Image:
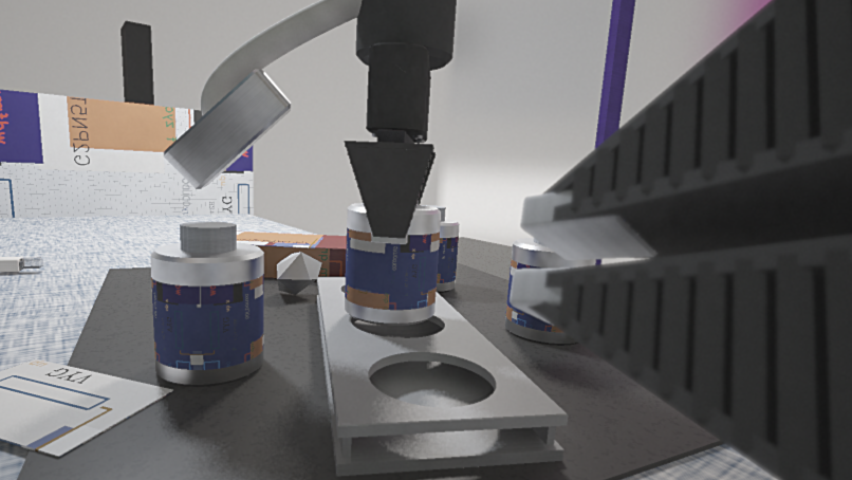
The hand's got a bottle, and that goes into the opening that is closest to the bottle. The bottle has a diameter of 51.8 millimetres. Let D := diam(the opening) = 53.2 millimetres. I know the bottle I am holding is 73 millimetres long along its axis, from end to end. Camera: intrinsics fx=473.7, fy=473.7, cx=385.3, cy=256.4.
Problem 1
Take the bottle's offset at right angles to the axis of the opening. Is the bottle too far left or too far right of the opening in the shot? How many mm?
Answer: Left, 5.1 mm

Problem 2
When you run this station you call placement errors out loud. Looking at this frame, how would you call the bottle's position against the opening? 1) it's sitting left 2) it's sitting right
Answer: 1

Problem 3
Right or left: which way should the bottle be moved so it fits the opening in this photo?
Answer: right

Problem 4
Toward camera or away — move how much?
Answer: 5.6 mm toward the camera.

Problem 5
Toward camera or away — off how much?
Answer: 5.6 mm away from the camera.

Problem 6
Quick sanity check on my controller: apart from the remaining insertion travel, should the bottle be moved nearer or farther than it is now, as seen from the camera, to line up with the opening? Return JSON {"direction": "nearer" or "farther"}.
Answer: {"direction": "nearer"}
